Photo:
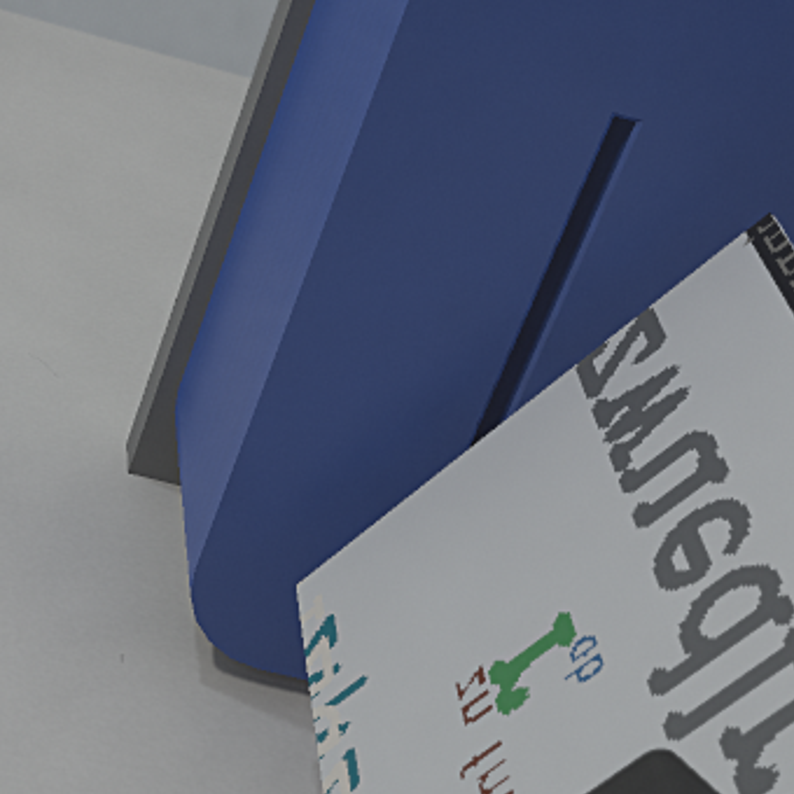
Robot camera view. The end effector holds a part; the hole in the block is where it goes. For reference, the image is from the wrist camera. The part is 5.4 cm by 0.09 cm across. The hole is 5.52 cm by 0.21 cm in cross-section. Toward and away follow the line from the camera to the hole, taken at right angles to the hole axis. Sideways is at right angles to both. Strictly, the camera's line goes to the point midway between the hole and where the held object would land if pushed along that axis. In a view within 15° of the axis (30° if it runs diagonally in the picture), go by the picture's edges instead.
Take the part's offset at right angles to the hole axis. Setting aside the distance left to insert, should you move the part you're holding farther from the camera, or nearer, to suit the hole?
Farther
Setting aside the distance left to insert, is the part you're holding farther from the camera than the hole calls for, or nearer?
Nearer
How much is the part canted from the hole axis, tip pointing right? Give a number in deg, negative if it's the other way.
0
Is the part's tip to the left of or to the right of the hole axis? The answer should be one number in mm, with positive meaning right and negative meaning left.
0.8
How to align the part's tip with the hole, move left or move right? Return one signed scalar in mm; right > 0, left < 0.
-0.8
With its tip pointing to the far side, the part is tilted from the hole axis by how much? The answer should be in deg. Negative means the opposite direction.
2
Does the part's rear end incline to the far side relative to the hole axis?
no
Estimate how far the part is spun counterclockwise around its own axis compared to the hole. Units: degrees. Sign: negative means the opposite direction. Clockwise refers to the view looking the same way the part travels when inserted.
-29
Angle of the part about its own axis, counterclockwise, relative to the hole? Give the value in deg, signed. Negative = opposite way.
-29
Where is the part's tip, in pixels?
(524, 410)
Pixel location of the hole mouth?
(508, 389)
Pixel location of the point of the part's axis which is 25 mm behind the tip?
(572, 555)
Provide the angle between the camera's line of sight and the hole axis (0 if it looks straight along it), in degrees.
31°
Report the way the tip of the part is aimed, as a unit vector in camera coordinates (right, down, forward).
[0.04, -0.51, 0.86]
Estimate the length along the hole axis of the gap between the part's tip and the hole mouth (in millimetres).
7.0 mm
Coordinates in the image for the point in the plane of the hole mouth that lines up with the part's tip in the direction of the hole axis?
(511, 373)
